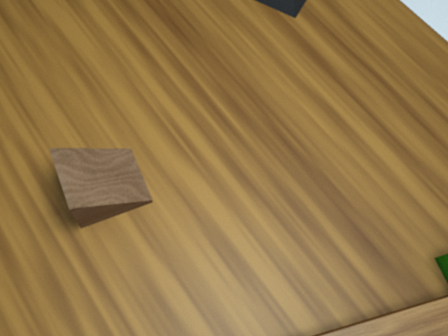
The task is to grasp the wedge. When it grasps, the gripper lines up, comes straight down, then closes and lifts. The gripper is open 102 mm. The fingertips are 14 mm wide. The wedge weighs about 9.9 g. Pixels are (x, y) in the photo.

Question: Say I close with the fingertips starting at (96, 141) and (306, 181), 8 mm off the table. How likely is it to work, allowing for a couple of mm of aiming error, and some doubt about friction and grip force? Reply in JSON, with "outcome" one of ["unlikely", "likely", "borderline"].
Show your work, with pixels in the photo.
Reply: Way in: clear.
The fingers overlap it by 7 mm from their tips.
They only catch its edge, so the first finger pushes it aside.
Answer: {"outcome": "unlikely"}
